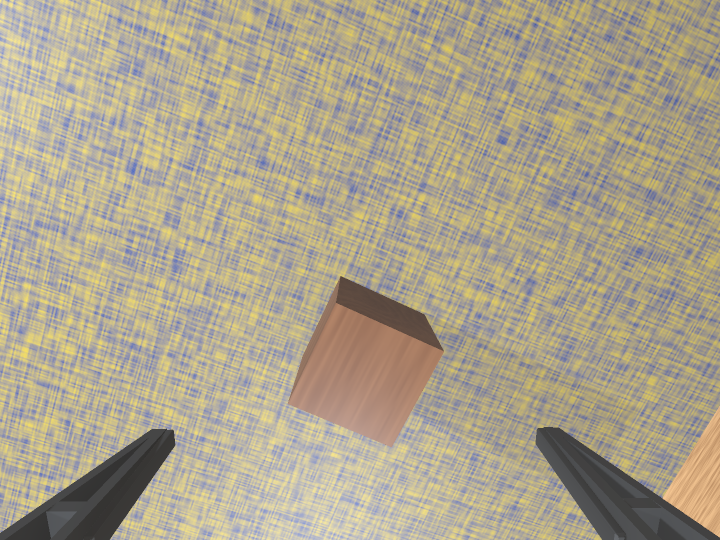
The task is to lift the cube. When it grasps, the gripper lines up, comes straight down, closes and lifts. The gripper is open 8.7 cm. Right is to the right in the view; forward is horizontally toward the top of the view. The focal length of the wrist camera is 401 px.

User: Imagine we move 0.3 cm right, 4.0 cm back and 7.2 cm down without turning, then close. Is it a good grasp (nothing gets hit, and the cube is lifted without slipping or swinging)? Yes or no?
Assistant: No

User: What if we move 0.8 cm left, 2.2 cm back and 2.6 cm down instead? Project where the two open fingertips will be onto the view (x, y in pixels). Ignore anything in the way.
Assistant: [193, 449] and [467, 448]

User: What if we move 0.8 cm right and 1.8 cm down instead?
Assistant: [233, 397] and [537, 396]
